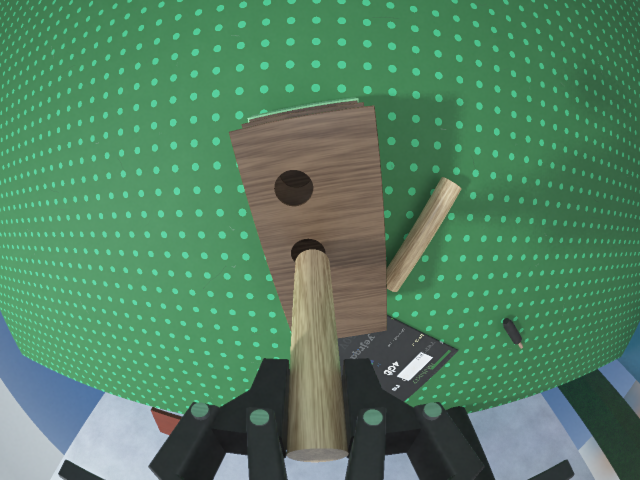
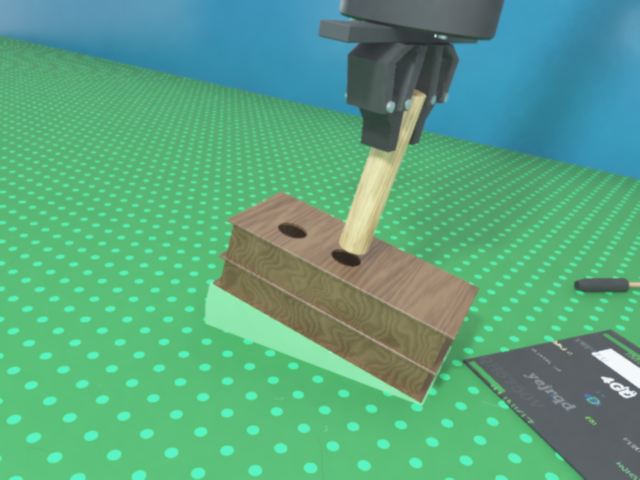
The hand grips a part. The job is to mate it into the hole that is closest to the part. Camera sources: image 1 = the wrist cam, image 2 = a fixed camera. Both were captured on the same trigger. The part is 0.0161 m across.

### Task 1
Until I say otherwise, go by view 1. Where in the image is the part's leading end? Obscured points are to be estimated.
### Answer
[312, 263]
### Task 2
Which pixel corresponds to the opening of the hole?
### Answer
[308, 253]
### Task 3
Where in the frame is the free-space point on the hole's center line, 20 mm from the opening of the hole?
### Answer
[308, 279]
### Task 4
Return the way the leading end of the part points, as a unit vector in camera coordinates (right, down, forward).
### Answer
[-0.03, -0.52, 0.85]
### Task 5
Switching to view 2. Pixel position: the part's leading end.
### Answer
[353, 246]
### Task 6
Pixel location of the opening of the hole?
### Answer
[346, 257]
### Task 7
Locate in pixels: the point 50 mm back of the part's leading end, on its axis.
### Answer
[383, 162]
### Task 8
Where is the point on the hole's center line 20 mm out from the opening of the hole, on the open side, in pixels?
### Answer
[357, 226]
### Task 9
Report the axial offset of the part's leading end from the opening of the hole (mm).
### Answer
7 mm
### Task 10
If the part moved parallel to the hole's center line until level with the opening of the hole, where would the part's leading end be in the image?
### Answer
[349, 257]
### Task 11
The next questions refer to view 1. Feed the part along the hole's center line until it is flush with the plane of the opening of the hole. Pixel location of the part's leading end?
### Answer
[312, 254]
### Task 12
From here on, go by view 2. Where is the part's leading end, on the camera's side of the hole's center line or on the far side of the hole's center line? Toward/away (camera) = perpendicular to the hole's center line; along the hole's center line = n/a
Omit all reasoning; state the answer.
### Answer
Far side
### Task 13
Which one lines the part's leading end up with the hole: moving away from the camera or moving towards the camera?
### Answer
Towards
